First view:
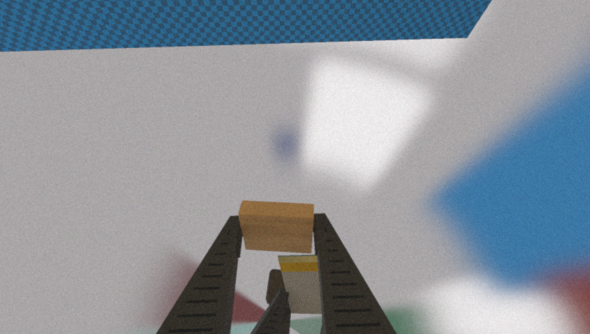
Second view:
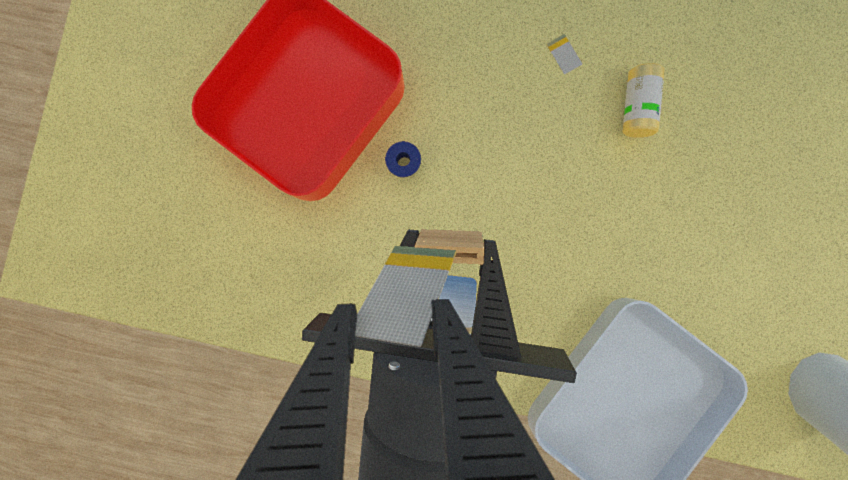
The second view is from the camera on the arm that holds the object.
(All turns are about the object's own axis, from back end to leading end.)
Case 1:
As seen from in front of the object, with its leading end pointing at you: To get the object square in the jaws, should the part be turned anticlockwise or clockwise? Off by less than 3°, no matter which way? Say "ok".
anticlockwise

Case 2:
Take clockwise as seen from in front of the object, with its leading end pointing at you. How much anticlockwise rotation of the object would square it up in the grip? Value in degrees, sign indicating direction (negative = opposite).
9.5

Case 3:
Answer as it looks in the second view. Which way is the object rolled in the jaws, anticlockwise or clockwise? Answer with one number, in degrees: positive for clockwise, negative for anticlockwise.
-9.5

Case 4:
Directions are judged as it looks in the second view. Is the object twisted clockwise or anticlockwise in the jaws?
anticlockwise
